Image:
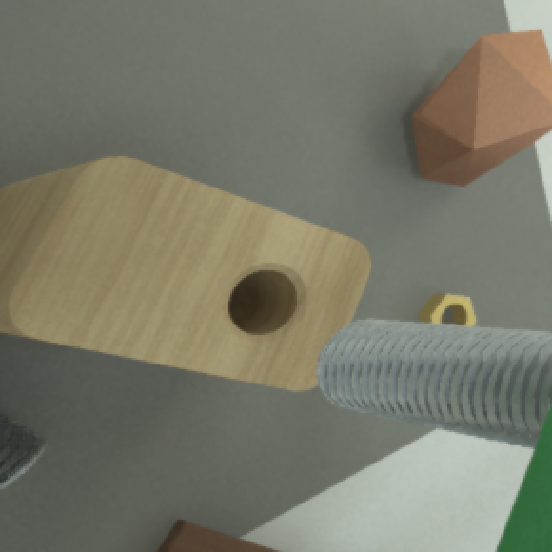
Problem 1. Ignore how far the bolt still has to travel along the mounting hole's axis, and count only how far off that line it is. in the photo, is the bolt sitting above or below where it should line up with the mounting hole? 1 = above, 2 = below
2

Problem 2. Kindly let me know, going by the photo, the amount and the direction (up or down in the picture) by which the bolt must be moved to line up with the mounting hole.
Up, 10.8 mm

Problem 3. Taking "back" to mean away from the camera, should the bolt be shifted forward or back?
back
